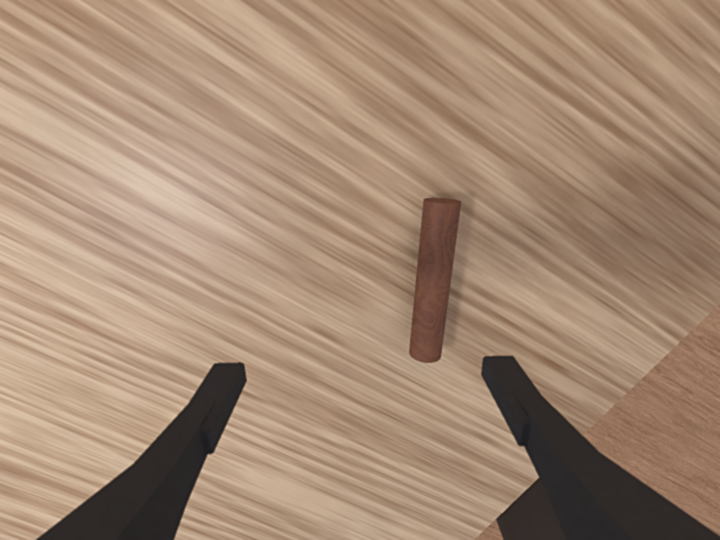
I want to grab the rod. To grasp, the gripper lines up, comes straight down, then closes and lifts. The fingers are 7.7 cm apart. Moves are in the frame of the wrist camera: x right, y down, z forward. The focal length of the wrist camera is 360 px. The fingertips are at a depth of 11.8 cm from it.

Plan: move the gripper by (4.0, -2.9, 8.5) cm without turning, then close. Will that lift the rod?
Yes

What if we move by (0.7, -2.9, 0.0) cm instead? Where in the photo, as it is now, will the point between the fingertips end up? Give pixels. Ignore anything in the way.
(386, 279)
